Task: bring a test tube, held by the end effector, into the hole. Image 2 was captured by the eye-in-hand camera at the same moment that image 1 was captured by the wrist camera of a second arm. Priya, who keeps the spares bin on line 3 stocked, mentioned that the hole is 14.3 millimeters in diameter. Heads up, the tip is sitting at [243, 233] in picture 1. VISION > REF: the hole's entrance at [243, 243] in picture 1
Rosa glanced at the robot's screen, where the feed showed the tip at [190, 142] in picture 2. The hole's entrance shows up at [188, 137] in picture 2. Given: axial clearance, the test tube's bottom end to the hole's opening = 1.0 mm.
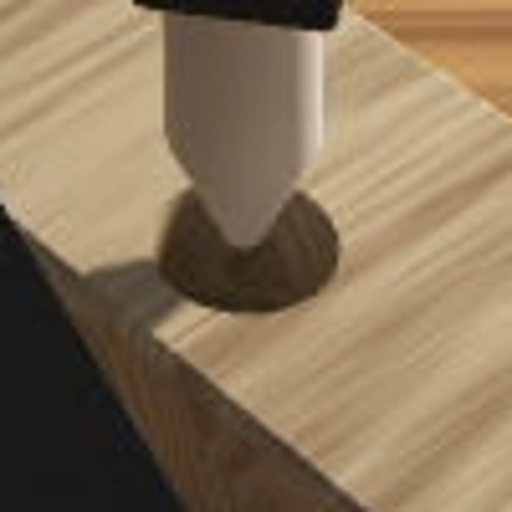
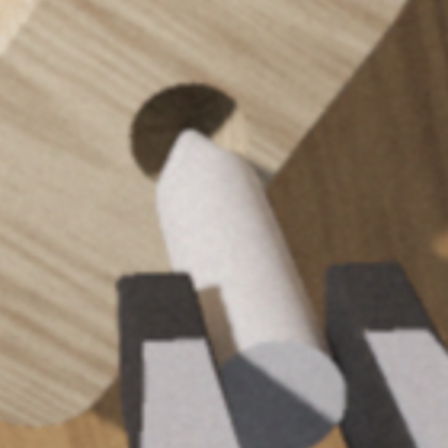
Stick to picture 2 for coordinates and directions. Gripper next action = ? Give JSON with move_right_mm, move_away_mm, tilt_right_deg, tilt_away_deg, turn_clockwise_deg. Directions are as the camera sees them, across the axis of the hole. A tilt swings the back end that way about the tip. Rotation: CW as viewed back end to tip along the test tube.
{"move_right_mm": 0.0, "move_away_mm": 0.0, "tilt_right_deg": 0, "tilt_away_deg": 0, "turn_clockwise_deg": 0}
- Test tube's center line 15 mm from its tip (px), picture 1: [242, 82]
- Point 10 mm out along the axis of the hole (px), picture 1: [243, 144]
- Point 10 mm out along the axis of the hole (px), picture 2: [206, 189]
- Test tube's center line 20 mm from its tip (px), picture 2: [229, 257]
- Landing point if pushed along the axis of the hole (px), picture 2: [188, 137]
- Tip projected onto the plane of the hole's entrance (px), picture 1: [243, 243]
